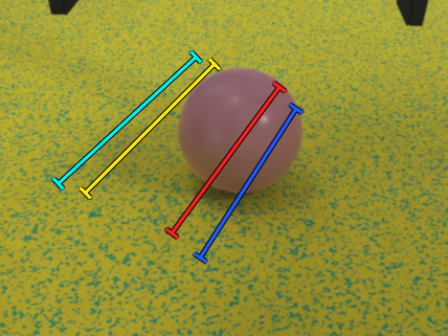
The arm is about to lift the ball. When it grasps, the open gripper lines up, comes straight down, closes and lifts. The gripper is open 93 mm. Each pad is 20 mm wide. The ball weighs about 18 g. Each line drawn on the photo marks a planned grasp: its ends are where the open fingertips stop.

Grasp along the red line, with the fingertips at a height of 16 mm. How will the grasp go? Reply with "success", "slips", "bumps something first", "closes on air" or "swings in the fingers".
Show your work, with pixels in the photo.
Open fingertips: [171, 233] and [279, 87]
Way in: clear.
The fingers overlap it by 23 mm from their tips.
Width at the pads: 37 mm
Once gripped, the pads press on it head-on.
Weight: about 18 g
Center of mass: [240, 130], 1 mm horizontally from the middle of where it's gripped
The pads can hold that.
Answer: success
